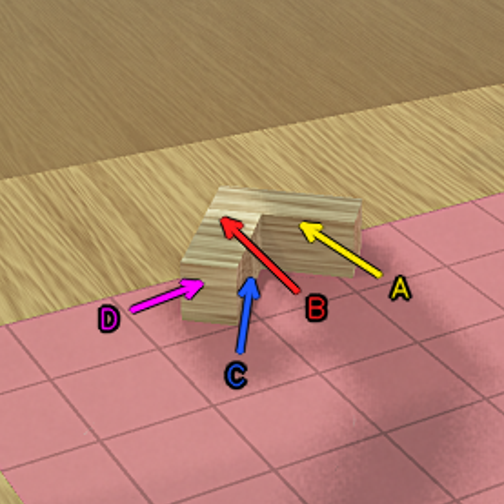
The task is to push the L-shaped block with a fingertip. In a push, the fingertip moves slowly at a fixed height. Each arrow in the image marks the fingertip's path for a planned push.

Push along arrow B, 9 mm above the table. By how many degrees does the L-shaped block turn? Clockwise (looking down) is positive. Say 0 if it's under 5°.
-32
